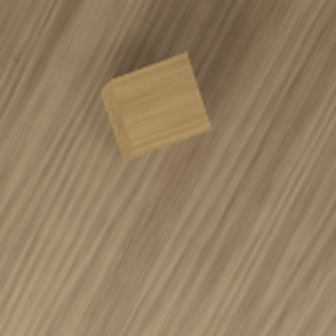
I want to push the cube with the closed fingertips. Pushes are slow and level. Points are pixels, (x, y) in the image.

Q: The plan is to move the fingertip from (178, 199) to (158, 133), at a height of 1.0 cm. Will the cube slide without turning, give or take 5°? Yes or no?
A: Yes

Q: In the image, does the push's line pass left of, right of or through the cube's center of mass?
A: Through it

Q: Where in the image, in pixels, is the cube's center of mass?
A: (153, 109)

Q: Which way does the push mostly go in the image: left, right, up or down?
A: up
